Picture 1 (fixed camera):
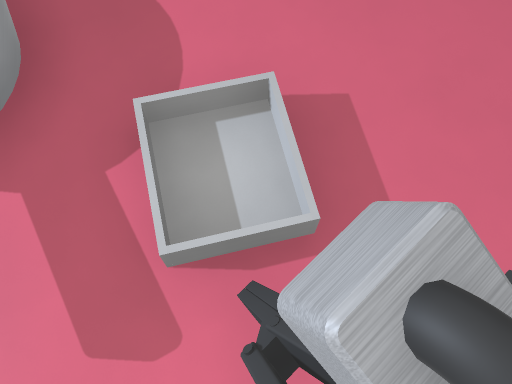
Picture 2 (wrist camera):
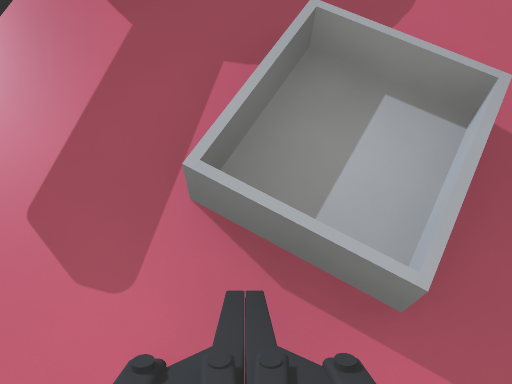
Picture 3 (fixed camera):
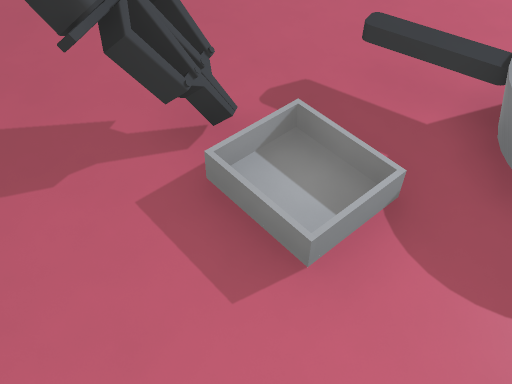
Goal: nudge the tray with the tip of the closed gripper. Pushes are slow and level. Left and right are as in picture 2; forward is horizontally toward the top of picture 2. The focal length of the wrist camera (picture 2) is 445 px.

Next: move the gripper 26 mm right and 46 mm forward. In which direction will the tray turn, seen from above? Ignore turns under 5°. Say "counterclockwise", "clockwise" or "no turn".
no turn
